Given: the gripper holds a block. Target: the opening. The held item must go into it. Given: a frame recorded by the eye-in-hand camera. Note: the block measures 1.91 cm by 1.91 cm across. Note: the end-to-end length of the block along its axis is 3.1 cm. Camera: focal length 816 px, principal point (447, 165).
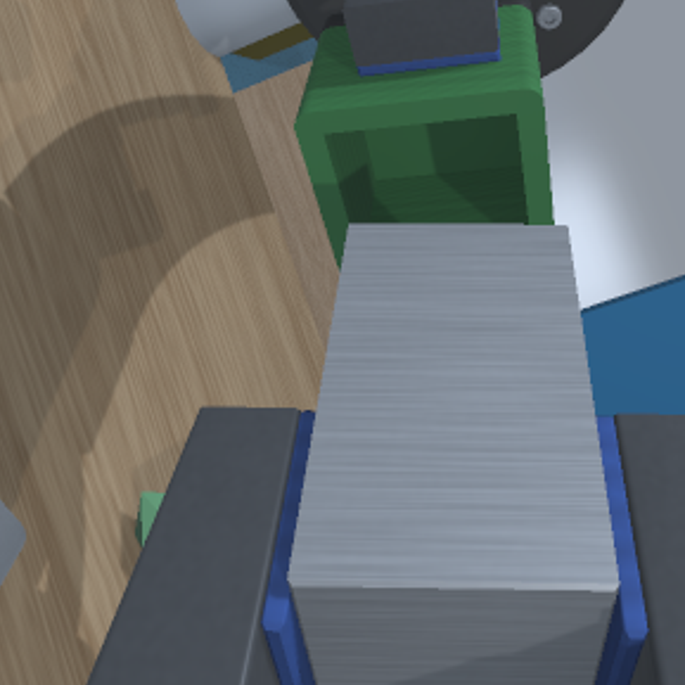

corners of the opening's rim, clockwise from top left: (323, 134), (516, 113), (532, 255), (362, 271)
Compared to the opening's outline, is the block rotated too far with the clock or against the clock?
with
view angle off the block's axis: 47°
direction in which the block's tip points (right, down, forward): [0.02, -0.61, 0.79]
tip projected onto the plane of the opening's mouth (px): (459, 172)
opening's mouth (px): (433, 198)
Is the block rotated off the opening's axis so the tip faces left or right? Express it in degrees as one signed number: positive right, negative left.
0
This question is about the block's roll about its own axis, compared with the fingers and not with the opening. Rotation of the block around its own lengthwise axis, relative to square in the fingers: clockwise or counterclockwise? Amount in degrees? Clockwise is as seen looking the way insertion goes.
1° counterclockwise
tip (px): (458, 297)
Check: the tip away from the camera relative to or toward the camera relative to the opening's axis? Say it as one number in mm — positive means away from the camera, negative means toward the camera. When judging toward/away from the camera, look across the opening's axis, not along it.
-4
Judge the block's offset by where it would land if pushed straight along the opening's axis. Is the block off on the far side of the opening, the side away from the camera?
No
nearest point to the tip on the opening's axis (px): (427, 324)
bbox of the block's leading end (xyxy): [349, 221, 567, 363]
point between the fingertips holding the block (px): (455, 474)
